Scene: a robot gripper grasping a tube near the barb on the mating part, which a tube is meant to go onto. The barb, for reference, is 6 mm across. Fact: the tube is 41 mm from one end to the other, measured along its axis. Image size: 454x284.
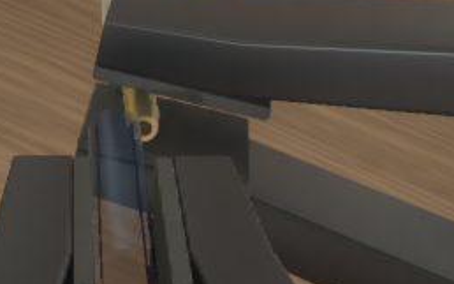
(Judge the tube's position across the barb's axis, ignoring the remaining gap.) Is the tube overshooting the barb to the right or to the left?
left
